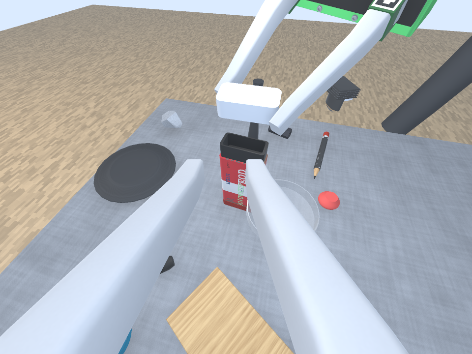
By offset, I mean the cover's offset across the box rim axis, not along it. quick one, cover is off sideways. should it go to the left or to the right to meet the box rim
to the left
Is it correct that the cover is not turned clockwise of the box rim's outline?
Yes
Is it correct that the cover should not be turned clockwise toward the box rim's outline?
No
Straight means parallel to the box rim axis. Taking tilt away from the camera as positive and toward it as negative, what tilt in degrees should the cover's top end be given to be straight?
+6.4°
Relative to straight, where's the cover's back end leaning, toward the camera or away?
It's leaning toward the camera.
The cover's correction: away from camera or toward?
Toward the camera.
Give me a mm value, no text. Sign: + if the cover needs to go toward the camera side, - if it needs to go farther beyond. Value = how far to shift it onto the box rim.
5
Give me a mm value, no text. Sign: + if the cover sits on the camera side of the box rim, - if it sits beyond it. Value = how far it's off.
-5
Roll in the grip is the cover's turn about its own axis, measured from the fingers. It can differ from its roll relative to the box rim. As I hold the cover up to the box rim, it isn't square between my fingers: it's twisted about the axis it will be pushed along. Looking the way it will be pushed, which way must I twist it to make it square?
Clockwise
